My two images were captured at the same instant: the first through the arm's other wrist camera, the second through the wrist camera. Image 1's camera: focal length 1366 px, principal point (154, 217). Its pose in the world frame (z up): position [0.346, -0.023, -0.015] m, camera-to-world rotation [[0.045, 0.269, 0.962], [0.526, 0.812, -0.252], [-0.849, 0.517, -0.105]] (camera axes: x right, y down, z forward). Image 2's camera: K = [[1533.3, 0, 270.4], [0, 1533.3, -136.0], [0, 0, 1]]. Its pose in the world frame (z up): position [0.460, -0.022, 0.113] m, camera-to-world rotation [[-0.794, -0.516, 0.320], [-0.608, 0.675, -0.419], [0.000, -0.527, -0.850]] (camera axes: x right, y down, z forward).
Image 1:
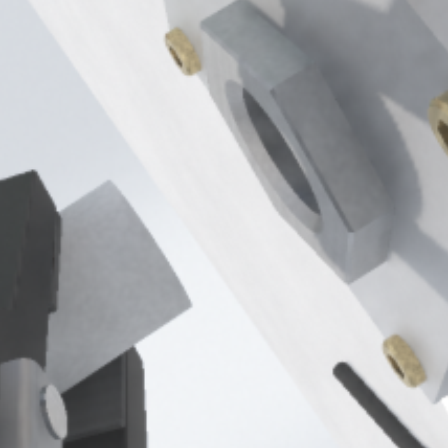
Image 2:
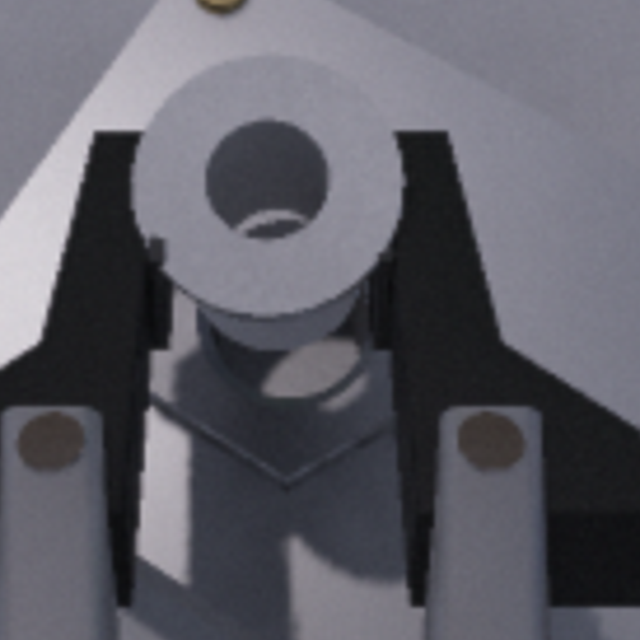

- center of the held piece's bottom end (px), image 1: (150, 243)
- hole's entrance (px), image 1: (273, 157)
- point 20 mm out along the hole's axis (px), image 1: (114, 254)
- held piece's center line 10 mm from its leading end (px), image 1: (71, 294)
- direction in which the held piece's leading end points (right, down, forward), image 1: [0.83, -0.55, 0.09]
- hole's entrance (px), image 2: (289, 311)
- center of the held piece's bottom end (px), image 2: (276, 262)
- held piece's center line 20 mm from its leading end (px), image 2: (268, 188)
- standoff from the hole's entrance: 16.0 mm
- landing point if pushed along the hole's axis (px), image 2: (276, 310)
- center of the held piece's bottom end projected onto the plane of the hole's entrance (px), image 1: (276, 166)
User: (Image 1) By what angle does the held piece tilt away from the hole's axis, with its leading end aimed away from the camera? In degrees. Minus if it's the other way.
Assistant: -1.2
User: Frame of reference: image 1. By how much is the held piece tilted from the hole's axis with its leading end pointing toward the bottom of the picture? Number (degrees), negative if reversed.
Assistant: -1.8
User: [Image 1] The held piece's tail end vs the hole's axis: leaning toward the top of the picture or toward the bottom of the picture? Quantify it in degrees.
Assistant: down, 1.8 degrees
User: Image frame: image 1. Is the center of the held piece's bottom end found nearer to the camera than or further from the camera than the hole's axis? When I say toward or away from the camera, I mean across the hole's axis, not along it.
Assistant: further
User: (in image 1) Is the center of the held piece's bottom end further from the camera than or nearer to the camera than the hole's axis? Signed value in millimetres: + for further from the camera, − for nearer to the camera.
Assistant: 0.9
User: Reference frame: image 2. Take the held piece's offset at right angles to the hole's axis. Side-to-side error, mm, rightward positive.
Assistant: -1.3 mm
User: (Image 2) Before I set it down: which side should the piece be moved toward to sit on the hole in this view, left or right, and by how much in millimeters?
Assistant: Right, 1.3 millimeters
